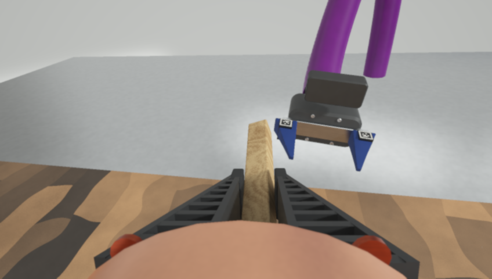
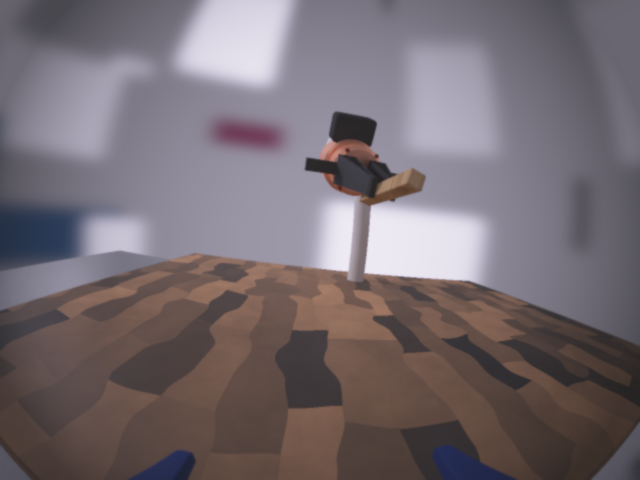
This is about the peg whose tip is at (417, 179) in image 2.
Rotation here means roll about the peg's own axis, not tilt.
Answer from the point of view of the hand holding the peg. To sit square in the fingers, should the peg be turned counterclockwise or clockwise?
Clockwise
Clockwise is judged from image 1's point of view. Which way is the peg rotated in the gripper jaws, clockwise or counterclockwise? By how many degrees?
Counterclockwise, 16°
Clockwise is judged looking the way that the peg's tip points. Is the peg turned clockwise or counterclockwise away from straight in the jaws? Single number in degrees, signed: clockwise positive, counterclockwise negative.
-16
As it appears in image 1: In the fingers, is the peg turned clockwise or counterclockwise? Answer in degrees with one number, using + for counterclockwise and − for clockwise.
16
